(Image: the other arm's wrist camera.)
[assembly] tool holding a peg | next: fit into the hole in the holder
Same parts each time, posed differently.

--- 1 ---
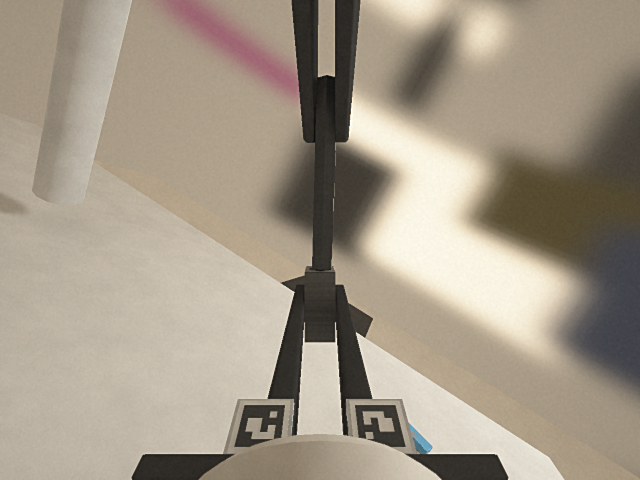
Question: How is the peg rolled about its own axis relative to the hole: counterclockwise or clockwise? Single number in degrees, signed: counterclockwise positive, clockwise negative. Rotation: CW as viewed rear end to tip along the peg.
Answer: -5
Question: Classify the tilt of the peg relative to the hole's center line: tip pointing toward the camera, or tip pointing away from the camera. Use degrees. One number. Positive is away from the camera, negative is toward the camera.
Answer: 0
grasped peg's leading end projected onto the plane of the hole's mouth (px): (322, 270)
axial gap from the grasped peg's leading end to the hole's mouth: 1.6 mm

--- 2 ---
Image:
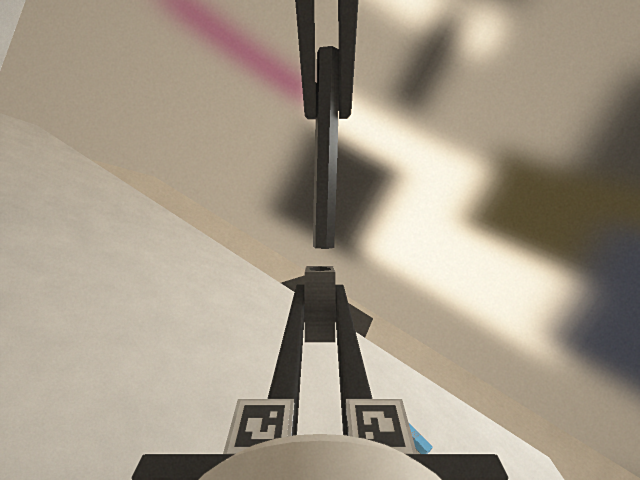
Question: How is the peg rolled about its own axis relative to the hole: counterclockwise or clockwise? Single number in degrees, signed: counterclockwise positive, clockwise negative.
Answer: 14
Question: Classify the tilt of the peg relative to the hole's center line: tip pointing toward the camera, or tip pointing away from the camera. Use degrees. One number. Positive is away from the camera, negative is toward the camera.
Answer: 3
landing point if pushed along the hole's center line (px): (323, 271)
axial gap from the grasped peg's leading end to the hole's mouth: 11.6 mm

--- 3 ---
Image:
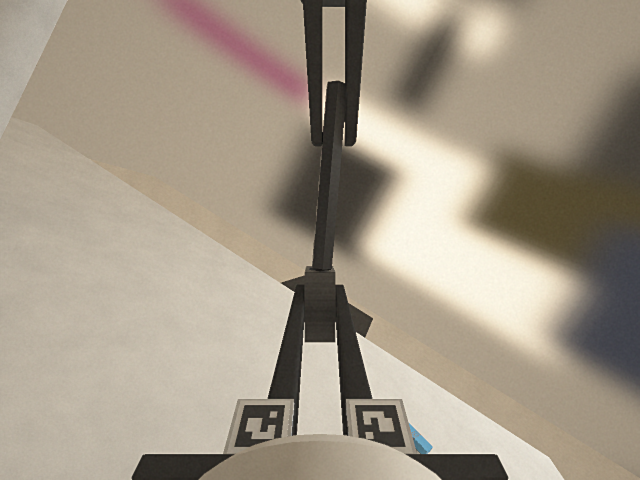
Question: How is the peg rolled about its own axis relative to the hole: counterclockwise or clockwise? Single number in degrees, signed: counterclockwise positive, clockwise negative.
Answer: 5
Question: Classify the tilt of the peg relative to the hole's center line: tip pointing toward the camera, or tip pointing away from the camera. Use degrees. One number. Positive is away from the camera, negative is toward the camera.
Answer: -3
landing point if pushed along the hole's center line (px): (321, 270)
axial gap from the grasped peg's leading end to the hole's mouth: 1.5 mm

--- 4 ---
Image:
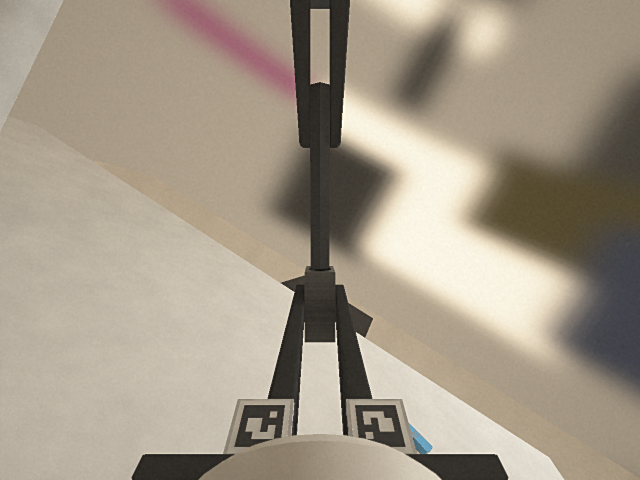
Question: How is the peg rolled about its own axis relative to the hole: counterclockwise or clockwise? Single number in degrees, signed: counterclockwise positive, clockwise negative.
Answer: 0
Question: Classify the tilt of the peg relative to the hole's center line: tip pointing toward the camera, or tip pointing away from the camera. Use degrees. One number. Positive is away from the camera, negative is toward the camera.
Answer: 0
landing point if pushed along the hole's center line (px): (319, 268)
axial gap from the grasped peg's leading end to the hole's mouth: 0.8 mm

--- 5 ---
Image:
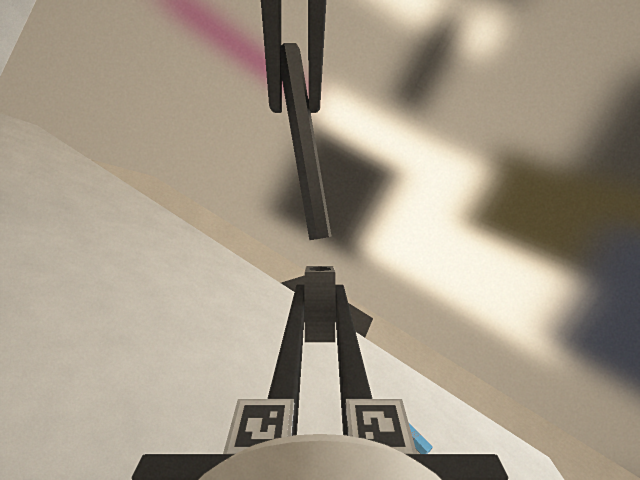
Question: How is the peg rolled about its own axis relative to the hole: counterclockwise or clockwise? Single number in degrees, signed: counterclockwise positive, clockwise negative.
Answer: -14
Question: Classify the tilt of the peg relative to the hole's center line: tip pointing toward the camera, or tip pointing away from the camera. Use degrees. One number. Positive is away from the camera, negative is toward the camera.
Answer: -4
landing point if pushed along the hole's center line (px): (320, 273)
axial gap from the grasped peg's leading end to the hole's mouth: 16.2 mm

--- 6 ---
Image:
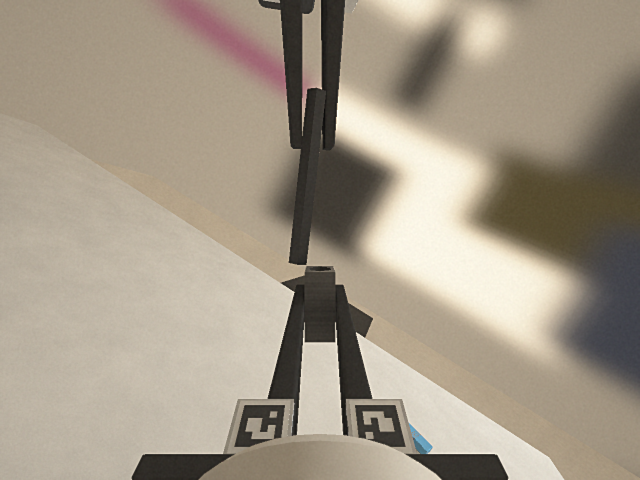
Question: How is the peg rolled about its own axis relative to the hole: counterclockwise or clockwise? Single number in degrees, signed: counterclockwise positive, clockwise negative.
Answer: 1
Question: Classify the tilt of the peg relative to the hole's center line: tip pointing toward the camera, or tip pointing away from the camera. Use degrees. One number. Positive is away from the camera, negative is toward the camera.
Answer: 0
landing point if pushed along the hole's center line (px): (297, 266)
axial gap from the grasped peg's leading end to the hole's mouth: 1.7 mm

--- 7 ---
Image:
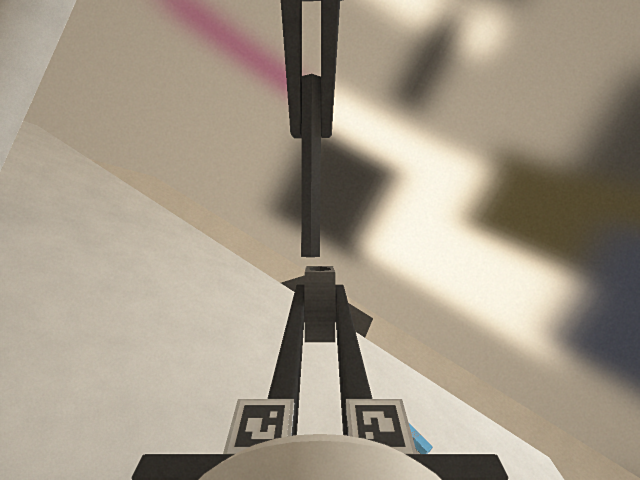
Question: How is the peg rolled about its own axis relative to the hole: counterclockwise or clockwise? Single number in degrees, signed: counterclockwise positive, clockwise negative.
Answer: 4
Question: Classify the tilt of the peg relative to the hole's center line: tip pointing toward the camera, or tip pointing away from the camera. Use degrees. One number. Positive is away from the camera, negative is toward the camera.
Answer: -2
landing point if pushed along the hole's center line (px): (310, 268)
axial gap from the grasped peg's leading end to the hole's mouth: 6.1 mm

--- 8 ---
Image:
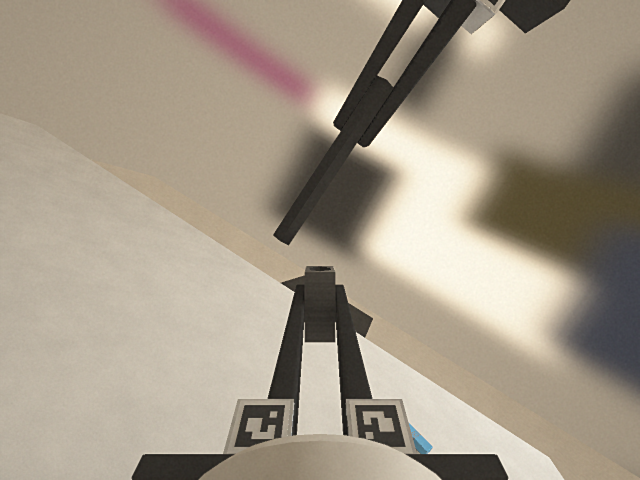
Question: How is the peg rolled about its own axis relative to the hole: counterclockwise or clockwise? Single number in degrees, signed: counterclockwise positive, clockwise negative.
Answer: 2
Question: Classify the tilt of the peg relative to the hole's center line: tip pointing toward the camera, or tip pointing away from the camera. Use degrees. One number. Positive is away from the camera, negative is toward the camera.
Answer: 7
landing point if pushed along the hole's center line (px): (281, 269)
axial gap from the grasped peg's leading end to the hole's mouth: 14.7 mm
